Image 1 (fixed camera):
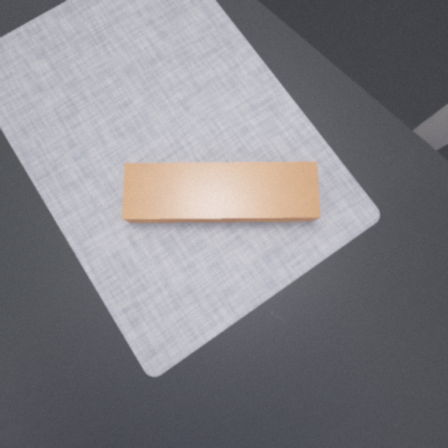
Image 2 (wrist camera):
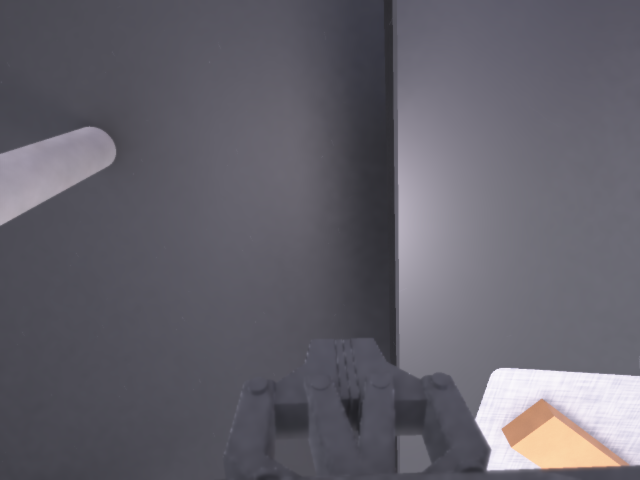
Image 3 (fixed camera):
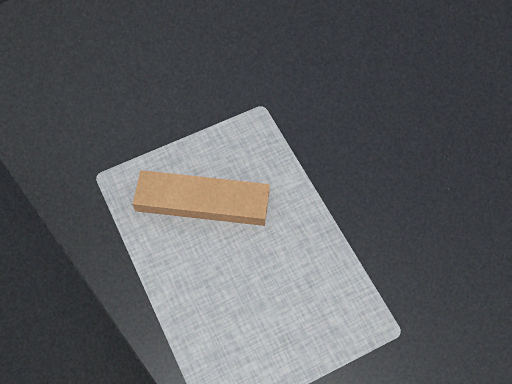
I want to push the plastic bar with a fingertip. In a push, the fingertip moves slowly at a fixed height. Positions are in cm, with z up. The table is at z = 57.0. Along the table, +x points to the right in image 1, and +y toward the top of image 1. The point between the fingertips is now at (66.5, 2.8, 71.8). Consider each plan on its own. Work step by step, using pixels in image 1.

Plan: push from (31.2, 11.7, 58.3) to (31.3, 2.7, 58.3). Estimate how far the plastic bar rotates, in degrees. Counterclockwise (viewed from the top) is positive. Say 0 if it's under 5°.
Center of mass: (221, 193)
Path: (180, 126) to (178, 239)
Looking along the push, its line passes 3.2 cm right of the center of mass.
Pushing on the right turns it counterclockwise.
Answer: 47

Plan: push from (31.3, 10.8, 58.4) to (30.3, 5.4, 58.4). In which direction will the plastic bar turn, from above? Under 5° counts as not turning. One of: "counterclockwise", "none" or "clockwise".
Center of mass: (221, 193)
Path: (181, 136) to (166, 203)
Looking along the push, its line passes 3.9 cm right of the center of mass.
Pushing on the right turns it counterclockwise.
Answer: counterclockwise

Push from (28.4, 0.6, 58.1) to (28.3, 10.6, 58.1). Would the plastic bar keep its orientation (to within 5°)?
Center of mass: (221, 193)
Path: (139, 268) to (143, 140)
Looking along the push, its line passes 6.1 cm left of the center of mass.
Pushing on the left turns it clockwise.
Answer: No.
